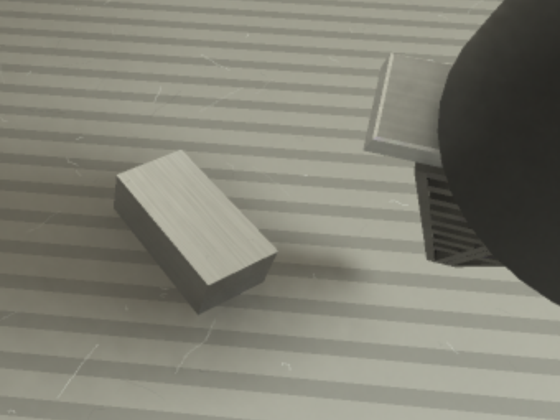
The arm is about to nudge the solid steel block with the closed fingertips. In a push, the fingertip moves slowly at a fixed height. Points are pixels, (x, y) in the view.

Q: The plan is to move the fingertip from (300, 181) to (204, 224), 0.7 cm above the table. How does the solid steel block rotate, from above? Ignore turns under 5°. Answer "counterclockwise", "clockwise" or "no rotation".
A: no rotation
